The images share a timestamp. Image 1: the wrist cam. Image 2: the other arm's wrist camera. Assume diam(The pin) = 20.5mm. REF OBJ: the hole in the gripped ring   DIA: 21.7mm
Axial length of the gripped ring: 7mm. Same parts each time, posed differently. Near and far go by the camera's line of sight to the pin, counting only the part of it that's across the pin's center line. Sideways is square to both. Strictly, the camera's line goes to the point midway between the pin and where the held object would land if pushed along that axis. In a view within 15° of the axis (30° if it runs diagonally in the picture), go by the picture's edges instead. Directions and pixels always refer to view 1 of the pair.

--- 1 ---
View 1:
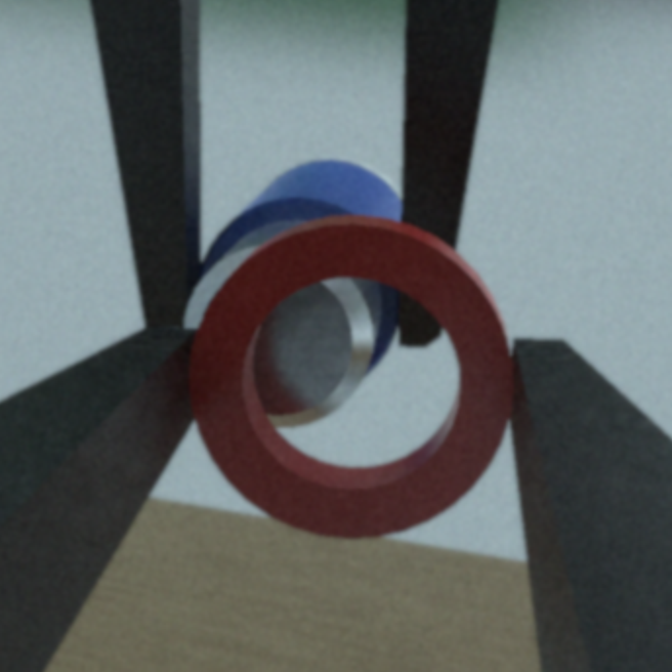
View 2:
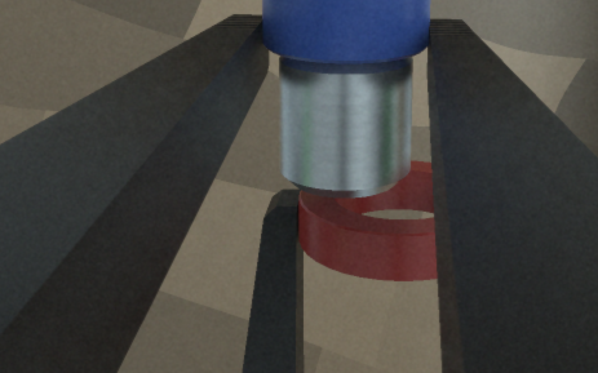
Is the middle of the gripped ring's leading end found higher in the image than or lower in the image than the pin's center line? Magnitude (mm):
2.1 mm lower
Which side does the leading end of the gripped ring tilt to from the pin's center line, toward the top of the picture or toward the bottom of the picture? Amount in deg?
1 degree down
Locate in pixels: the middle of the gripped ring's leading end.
(356, 367)
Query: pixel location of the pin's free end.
(275, 341)

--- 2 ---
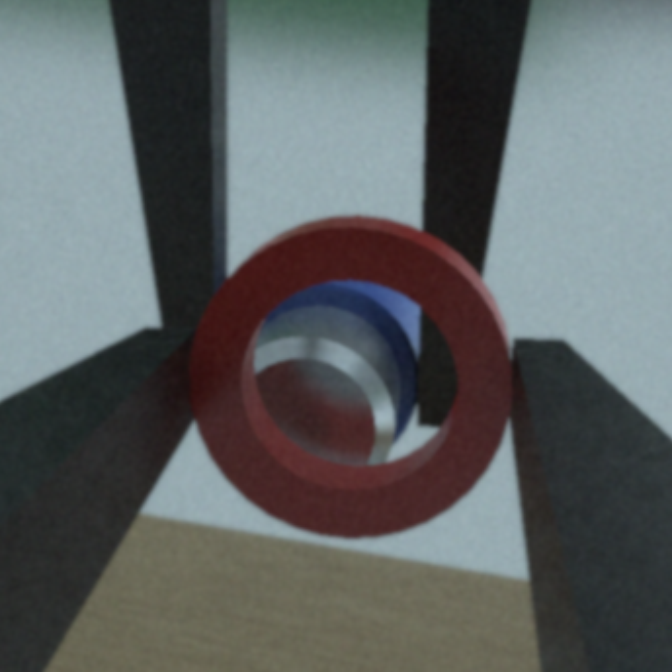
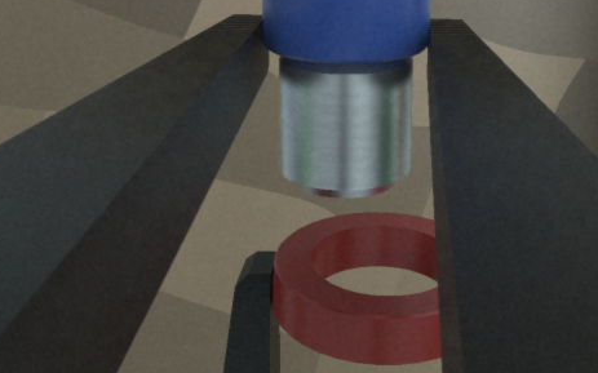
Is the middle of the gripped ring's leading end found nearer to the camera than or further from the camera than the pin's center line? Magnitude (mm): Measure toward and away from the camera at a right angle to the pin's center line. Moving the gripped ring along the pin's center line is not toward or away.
11.0 mm nearer
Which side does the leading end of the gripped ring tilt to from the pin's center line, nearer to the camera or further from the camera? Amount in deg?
2 degrees nearer
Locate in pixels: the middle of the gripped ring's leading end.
(357, 367)
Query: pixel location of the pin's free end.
(302, 429)

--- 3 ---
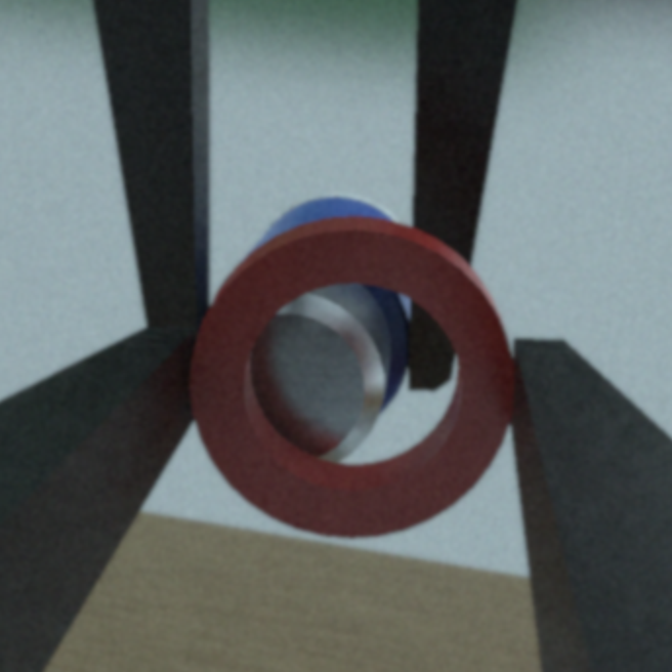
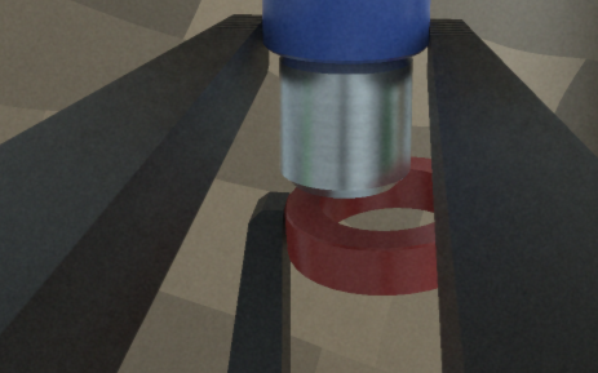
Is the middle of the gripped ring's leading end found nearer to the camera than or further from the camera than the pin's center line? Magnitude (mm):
5.2 mm nearer
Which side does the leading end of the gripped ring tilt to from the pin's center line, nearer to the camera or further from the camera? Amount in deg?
2 degrees nearer
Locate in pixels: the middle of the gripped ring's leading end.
(354, 367)
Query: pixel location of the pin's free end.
(287, 389)
